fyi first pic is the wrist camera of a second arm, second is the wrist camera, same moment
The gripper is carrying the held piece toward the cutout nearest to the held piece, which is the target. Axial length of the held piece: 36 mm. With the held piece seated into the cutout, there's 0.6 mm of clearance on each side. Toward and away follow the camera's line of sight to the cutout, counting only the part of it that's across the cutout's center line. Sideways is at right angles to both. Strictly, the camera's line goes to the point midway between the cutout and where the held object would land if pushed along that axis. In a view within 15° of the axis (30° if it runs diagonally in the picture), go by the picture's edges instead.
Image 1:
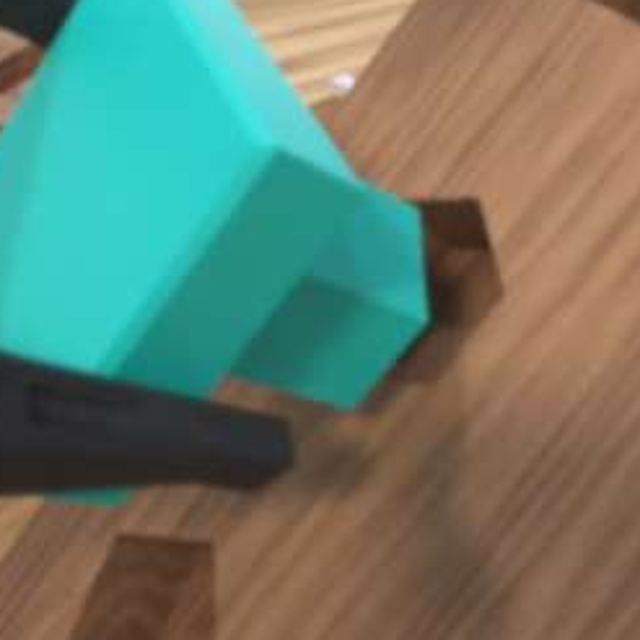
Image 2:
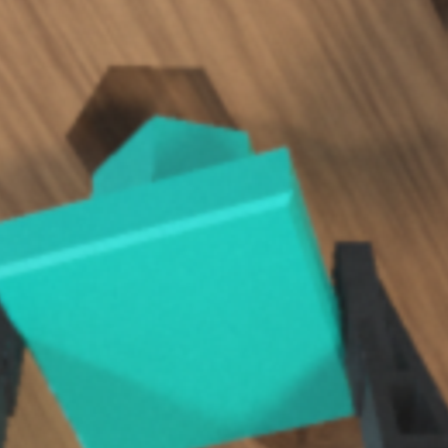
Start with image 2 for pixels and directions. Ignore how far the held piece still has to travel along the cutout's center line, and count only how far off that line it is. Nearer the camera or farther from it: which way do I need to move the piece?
Nearer the camera.
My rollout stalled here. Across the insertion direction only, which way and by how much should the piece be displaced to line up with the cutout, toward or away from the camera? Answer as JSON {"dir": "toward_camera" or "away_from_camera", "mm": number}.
{"dir": "toward_camera", "mm": 2.6}
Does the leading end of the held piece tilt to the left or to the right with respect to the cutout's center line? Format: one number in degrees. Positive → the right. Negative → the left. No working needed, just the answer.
-2.1
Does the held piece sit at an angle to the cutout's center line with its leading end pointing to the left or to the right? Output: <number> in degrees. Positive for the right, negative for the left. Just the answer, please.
-2.1
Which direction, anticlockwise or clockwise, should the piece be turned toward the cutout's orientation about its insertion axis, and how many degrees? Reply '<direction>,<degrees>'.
anticlockwise,10.7
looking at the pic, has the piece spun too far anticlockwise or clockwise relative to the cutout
clockwise
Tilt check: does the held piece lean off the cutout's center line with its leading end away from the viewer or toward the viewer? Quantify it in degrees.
toward, 8.2°
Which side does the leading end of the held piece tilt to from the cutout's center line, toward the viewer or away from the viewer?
toward
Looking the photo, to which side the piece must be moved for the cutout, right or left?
Left
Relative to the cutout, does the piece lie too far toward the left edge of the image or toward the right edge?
It lies too far toward the right edge.
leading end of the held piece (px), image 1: (346, 298)
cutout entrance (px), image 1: (409, 288)
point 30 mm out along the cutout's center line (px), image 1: (253, 182)
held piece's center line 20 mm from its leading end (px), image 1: (211, 245)
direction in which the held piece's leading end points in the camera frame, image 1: [0.60, 0.19, 0.77]
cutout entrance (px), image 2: (155, 140)
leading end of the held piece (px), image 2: (184, 189)
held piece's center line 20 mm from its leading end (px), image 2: (184, 272)
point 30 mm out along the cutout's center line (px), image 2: (145, 231)
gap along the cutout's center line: 11.3 mm
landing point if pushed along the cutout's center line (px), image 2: (185, 157)
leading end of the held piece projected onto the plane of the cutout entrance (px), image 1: (398, 329)
